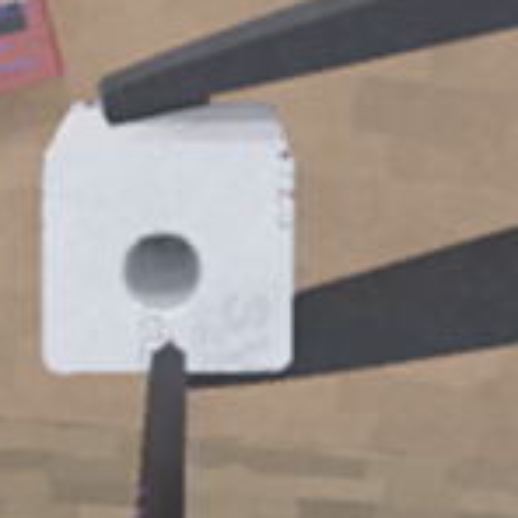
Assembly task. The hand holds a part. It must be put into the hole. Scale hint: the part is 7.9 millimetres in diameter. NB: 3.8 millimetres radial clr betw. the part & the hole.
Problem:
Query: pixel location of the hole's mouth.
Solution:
(162, 273)

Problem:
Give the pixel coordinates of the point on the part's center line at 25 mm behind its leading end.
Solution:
(167, 391)

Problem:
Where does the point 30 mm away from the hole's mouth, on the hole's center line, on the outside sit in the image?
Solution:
(157, 327)

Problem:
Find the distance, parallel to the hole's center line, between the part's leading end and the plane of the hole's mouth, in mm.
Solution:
2.8 mm

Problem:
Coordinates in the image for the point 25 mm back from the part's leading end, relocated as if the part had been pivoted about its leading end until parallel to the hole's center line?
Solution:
(167, 391)

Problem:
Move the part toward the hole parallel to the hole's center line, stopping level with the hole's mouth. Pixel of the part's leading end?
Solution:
(170, 333)

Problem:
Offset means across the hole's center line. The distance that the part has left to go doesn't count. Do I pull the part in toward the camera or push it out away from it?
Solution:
Pull it in toward the camera, 11.6 mm.

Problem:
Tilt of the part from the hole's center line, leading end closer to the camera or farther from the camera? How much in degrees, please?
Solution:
0.0 degrees

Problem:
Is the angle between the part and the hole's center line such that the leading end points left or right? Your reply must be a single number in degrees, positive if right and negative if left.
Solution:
0.0
